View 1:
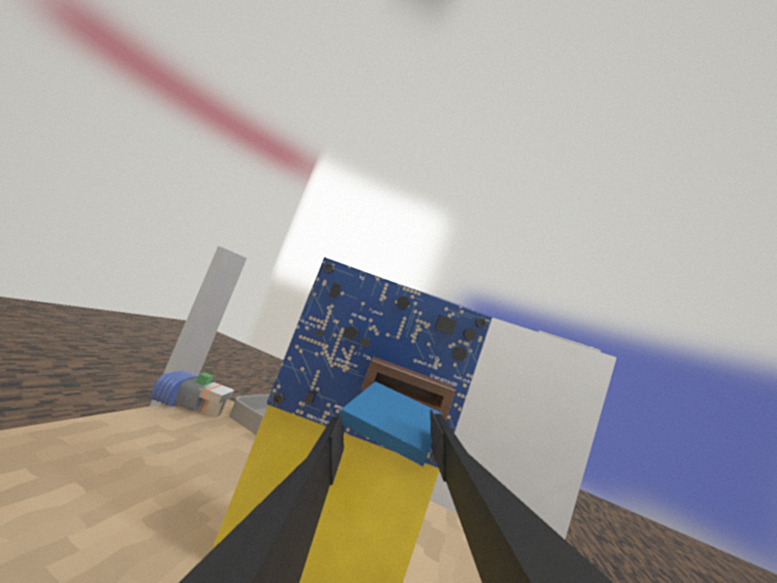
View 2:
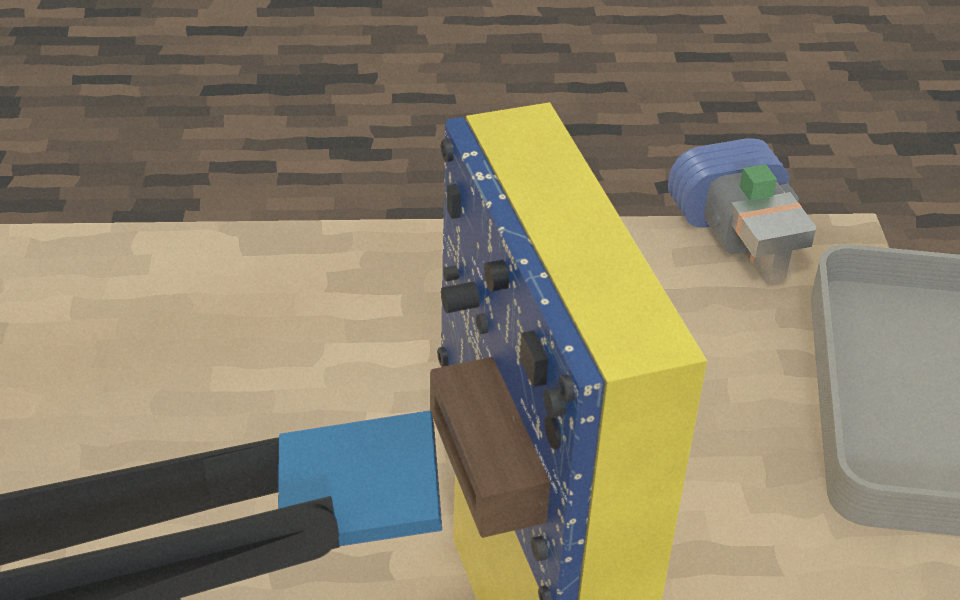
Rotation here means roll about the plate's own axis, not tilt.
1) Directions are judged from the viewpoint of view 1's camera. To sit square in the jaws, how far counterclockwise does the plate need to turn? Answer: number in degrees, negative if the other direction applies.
22

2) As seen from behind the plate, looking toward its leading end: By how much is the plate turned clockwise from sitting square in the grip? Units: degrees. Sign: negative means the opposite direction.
22

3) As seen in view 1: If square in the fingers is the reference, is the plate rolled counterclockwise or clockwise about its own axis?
Clockwise

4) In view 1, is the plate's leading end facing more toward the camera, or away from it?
Away
